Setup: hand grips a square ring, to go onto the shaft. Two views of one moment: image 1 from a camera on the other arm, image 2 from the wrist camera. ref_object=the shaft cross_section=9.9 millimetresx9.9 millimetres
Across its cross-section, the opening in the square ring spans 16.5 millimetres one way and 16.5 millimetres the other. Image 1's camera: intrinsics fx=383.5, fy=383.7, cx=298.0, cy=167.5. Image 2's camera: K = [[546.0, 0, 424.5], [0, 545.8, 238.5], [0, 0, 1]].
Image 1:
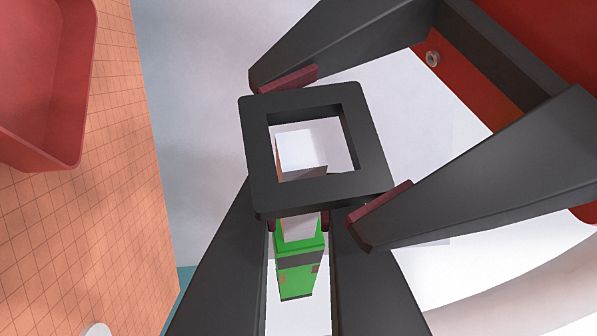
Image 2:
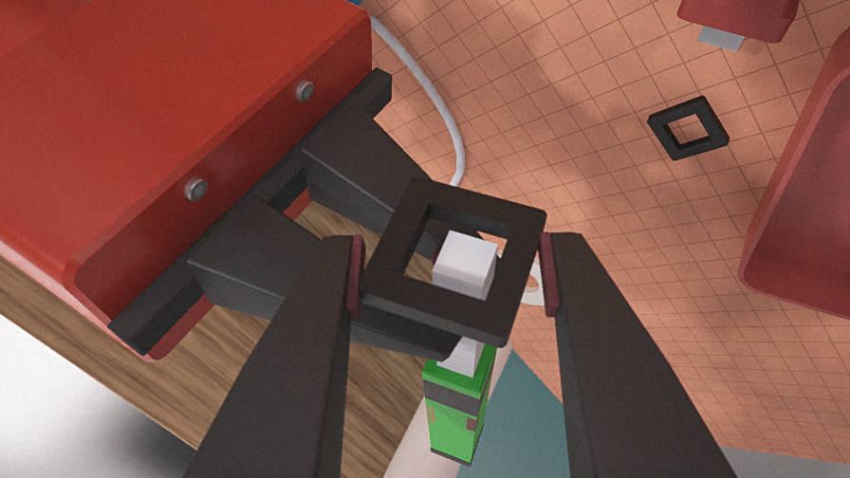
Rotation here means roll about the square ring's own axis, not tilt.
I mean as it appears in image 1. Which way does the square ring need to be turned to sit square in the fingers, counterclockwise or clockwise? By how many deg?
20° counterclockwise

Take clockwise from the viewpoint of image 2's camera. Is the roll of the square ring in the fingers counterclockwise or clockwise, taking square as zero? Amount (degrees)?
20° clockwise

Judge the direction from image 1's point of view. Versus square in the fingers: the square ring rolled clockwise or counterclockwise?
Clockwise
